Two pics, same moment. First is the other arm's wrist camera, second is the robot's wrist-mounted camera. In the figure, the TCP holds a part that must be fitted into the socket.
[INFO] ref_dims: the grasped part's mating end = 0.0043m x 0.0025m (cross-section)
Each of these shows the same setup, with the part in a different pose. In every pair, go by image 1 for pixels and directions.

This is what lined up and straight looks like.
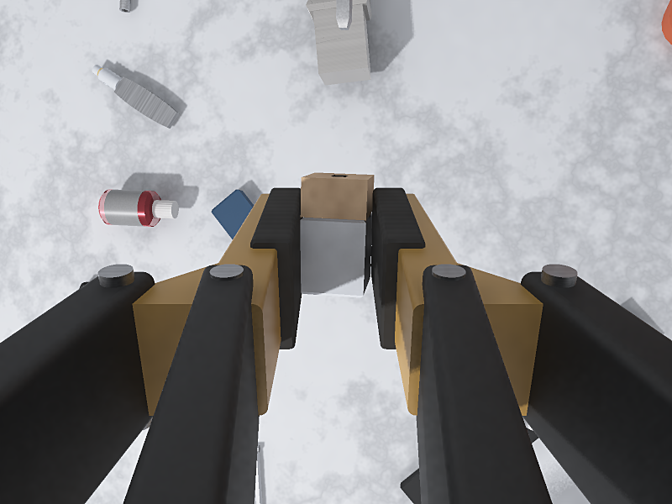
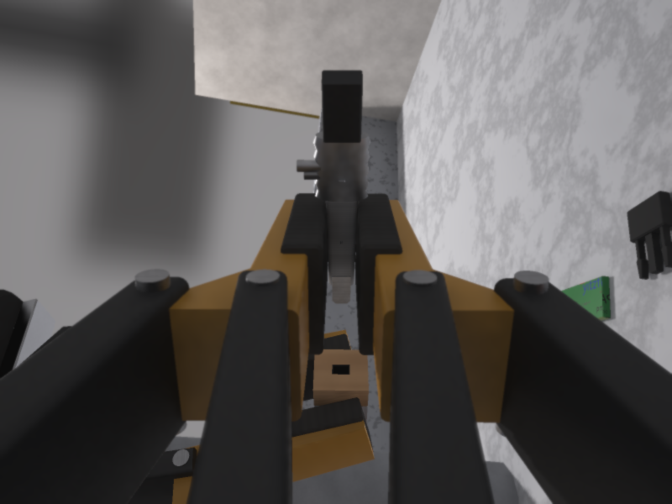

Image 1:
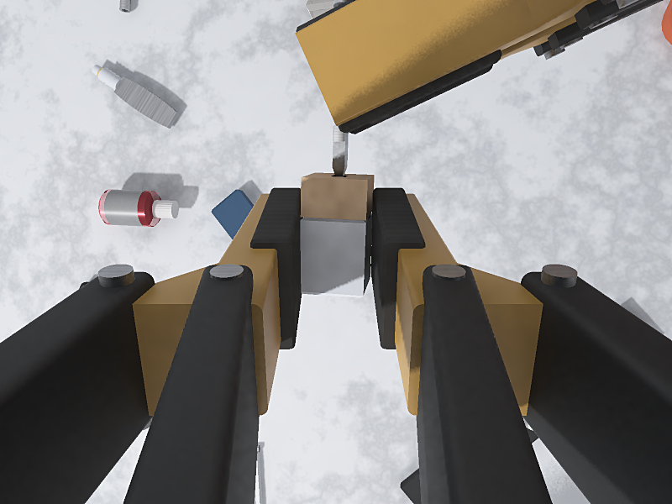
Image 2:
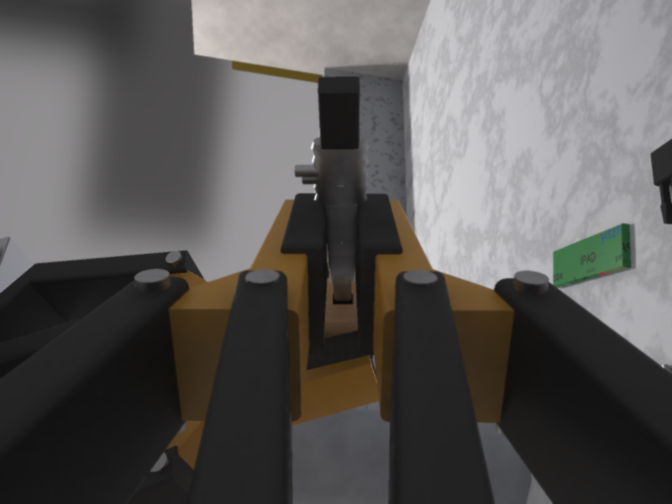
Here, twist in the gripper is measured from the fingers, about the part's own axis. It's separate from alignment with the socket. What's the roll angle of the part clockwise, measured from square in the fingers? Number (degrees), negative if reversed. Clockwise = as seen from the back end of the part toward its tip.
0
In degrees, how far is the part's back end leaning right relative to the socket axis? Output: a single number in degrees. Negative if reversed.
0
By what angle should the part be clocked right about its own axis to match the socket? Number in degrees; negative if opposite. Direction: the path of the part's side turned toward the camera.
0
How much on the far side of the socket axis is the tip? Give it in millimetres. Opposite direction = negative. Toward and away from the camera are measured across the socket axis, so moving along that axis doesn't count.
0.0
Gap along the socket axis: 0.2 mm

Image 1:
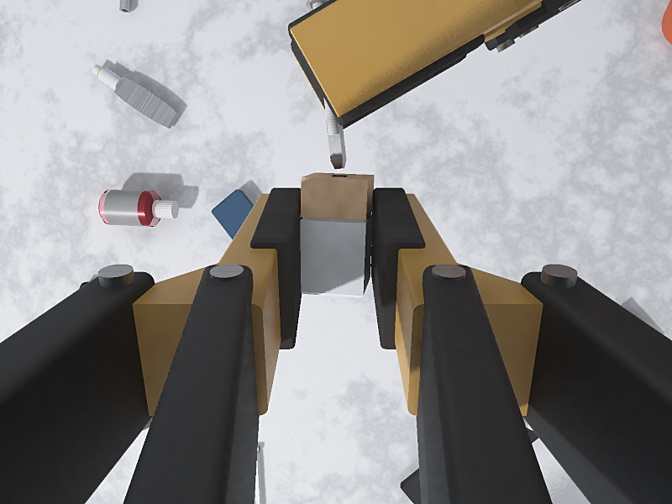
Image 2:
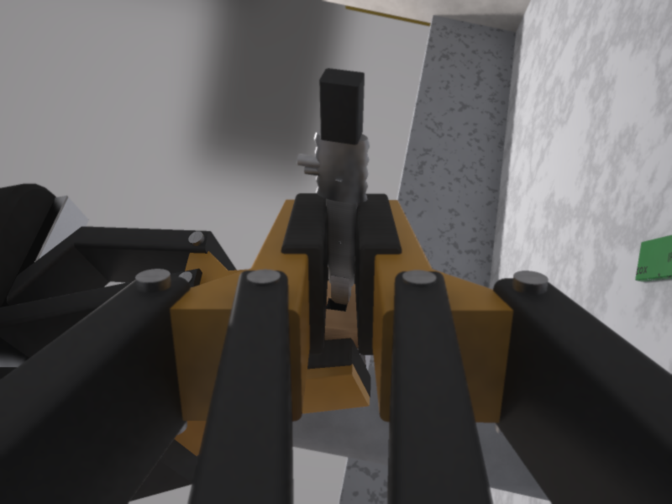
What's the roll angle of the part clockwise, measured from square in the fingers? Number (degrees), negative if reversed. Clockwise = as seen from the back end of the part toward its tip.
+14
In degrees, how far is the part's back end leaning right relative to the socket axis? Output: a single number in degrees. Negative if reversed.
-8
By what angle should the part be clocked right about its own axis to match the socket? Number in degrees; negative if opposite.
+3
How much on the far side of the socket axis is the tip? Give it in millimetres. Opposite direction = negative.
+1.1
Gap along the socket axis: 1.4 mm

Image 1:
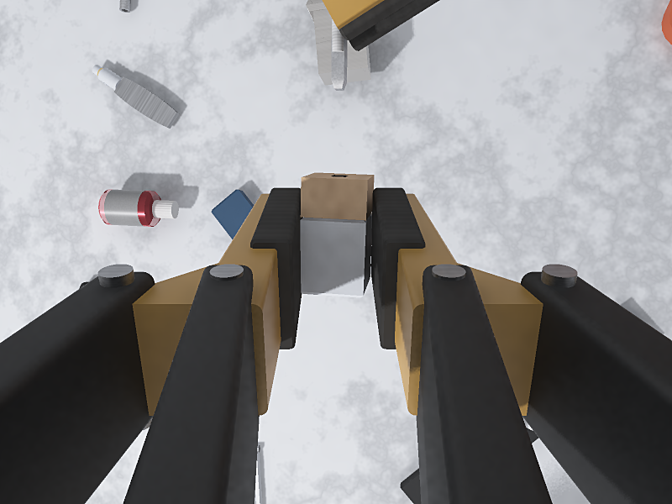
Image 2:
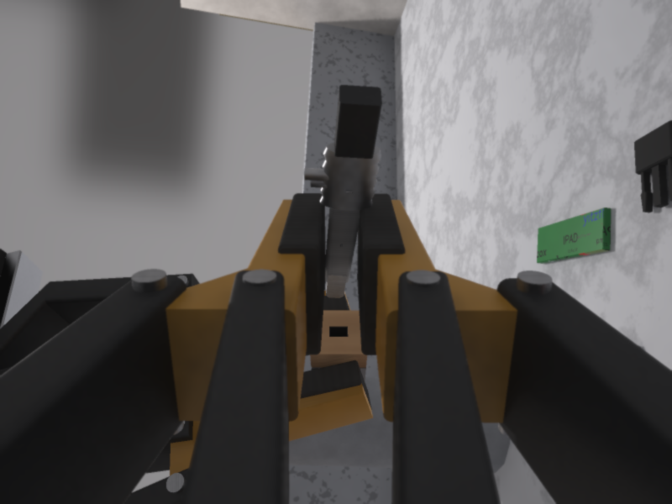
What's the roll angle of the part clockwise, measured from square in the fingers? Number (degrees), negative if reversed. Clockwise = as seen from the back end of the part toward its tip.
0
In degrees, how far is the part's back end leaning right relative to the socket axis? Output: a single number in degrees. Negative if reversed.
-1
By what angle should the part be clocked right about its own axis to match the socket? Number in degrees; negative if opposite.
0
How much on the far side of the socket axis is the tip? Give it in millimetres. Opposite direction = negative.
-1.0
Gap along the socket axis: 17.3 mm
